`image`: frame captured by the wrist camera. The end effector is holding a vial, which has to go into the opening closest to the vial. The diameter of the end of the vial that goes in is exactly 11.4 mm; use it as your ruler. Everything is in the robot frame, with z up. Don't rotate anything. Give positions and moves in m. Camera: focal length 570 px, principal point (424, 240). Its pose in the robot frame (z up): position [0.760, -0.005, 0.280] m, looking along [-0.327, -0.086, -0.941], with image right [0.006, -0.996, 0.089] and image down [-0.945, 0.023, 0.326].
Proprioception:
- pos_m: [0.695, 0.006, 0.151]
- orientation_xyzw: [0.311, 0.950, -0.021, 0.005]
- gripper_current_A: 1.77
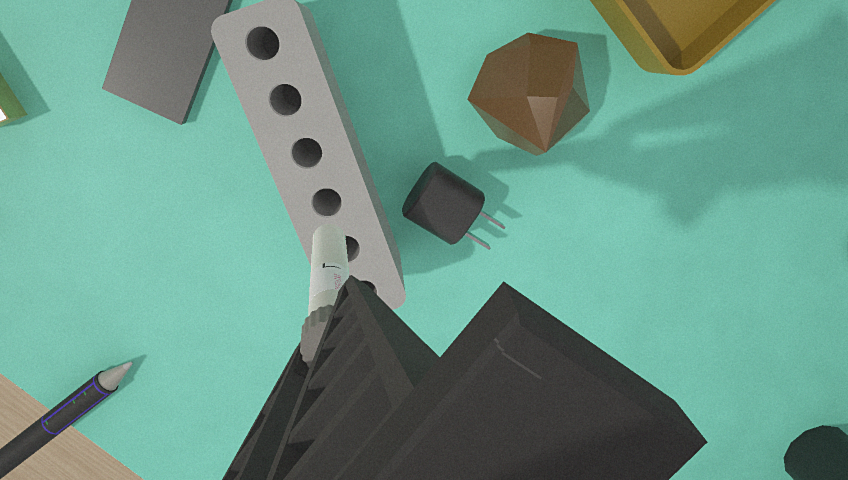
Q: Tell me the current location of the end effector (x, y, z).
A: [0.695, 0.006, 0.151]
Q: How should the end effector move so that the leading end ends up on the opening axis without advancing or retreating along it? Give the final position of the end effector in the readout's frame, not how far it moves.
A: [0.697, 0.009, 0.151]
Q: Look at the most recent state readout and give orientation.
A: [0.311, 0.950, -0.021, 0.005]
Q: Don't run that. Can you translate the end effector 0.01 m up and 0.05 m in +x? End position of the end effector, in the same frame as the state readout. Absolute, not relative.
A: [0.745, 0.006, 0.161]
